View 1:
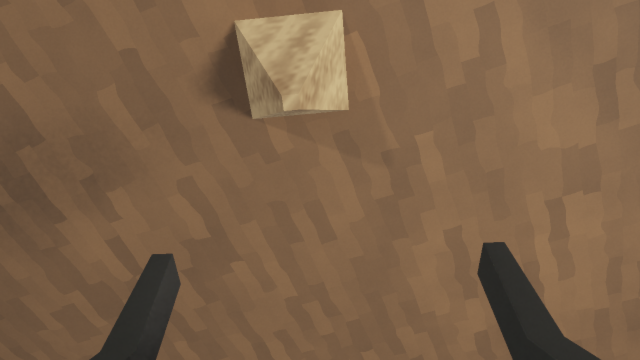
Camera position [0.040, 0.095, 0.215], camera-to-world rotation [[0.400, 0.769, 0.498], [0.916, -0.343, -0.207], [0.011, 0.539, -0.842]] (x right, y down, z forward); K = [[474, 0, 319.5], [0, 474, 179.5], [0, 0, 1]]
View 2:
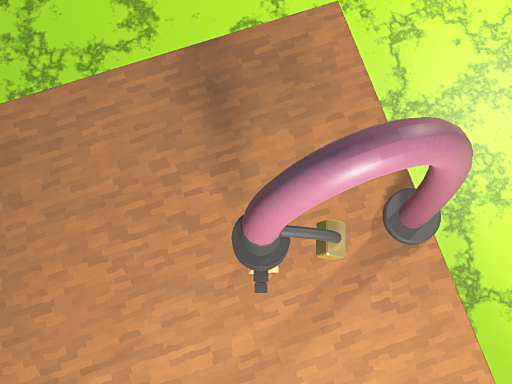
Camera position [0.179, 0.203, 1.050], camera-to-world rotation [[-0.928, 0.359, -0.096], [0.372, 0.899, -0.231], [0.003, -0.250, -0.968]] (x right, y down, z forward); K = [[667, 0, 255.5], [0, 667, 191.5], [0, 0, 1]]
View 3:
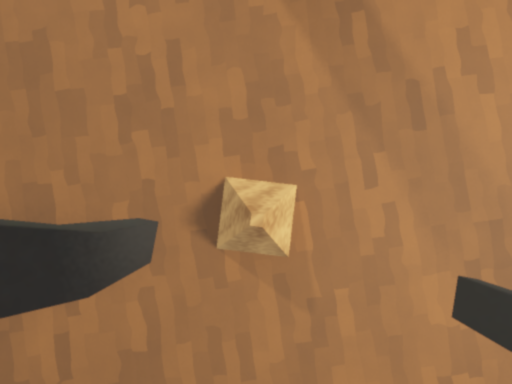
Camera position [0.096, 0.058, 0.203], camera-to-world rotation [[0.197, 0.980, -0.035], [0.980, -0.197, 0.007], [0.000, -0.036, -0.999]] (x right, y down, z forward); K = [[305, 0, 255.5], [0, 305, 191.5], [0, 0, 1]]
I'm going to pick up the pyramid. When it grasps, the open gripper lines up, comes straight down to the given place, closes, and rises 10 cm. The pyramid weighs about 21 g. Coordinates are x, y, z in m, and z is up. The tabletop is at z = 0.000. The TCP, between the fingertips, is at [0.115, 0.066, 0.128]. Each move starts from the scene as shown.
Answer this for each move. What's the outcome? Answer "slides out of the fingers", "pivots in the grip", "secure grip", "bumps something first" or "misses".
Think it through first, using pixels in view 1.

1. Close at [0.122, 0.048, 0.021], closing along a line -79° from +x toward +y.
Open fingertips: [228, 163] and [361, 77]
Their height above the table: 0.021 m
Way in: clear.
The fingers overlap it by 0.011 m from their tips.
They meet a corner or a slope.
That's too steep for friction to hold.
Answer: slides out of the fingers

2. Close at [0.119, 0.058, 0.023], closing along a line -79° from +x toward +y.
Open fingertips: [242, 153] and [380, 64]
Their height above the table: 0.023 m
Way in: clear.
The fingers overlap it by 0.011 m from their tips.
They meet a corner or a slope.
That's too steep for friction to hold.
Answer: slides out of the fingers
